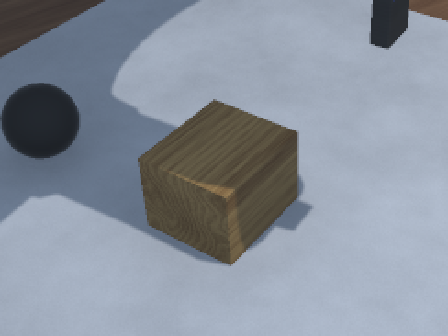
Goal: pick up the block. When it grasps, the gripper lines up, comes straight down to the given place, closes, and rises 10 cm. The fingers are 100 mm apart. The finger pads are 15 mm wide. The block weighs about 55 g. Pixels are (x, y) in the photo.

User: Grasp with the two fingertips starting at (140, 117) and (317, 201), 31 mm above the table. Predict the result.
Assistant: It's held firmly, and lifts cleanly.
